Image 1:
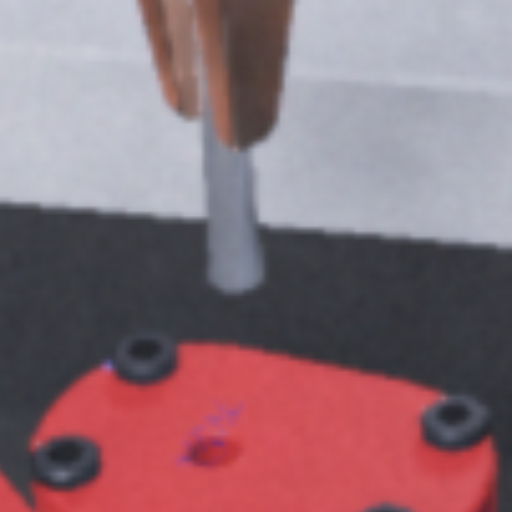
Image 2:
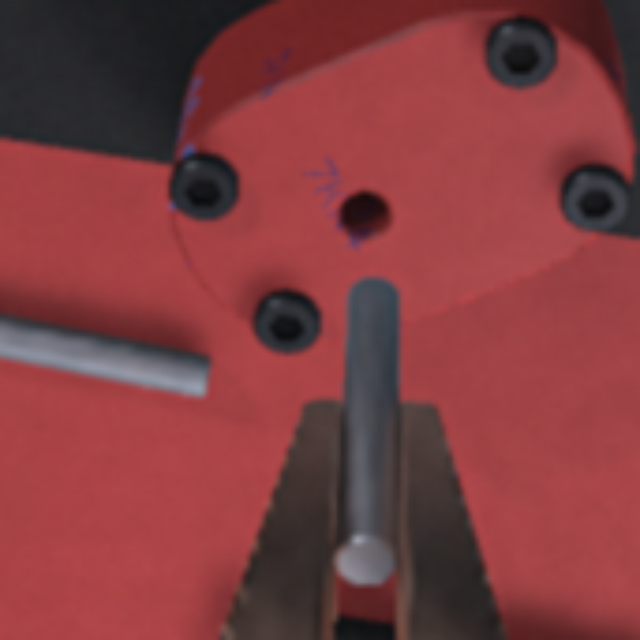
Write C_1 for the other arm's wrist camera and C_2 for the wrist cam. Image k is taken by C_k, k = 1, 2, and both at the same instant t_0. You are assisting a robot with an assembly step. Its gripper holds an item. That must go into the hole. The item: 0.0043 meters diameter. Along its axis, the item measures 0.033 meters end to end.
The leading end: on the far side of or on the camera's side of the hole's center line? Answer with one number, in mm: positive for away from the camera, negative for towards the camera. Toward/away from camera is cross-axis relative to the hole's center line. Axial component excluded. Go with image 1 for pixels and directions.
+0.8
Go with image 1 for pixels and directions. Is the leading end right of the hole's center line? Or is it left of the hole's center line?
right
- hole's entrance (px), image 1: [214, 449]
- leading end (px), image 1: [236, 279]
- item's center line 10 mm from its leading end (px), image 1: [229, 180]
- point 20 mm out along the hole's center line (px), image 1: [200, 258]
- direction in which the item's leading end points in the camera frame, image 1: [0.01, 0.89, 0.45]
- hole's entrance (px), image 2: [364, 215]
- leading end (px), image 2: [373, 296]
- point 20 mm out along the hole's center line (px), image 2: [359, 346]
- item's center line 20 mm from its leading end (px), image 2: [369, 448]
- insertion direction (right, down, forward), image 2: [0.02, -0.54, 0.84]
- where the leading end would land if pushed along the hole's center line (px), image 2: [376, 187]
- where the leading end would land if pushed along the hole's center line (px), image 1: [247, 440]
